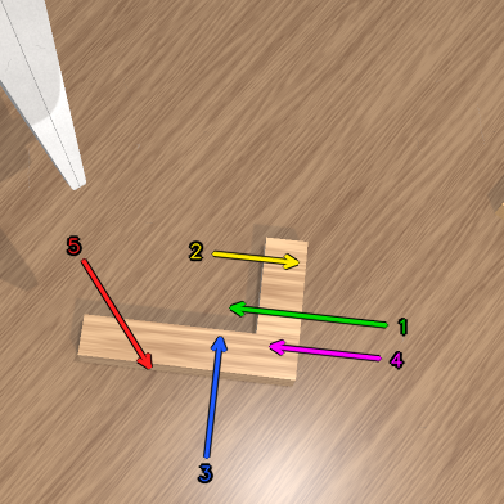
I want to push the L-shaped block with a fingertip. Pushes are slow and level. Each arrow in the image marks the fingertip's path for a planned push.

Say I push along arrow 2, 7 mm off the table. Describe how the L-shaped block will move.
It slides, and turns clockwise by about 15° (seen from above).
